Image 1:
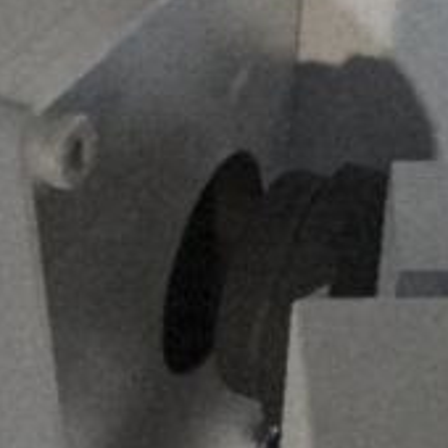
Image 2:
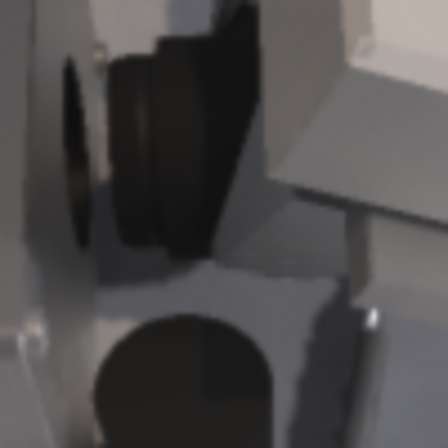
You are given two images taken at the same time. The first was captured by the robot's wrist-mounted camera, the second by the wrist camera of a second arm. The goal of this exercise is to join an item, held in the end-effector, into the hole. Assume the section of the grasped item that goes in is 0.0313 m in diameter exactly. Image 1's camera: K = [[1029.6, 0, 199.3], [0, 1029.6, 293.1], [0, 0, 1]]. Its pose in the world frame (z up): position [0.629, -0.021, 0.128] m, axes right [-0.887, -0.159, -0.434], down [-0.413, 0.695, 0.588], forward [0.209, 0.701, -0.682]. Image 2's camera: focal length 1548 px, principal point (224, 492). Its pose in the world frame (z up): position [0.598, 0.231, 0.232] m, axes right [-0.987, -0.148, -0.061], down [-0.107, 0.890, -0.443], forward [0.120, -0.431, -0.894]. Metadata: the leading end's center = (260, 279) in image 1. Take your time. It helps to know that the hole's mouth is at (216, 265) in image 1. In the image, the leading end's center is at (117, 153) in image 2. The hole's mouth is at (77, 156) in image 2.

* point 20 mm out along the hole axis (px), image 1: (354, 308)
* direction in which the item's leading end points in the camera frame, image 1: [-0.90, -0.29, 0.33]
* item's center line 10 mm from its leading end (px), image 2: (177, 150)
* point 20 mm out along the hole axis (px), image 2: (197, 149)
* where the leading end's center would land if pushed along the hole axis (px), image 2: (77, 156)
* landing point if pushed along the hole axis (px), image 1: (216, 265)
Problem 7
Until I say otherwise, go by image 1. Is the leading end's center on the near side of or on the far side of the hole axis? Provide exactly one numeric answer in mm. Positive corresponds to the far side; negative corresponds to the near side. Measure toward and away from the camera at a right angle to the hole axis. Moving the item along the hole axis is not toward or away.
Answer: 0.0
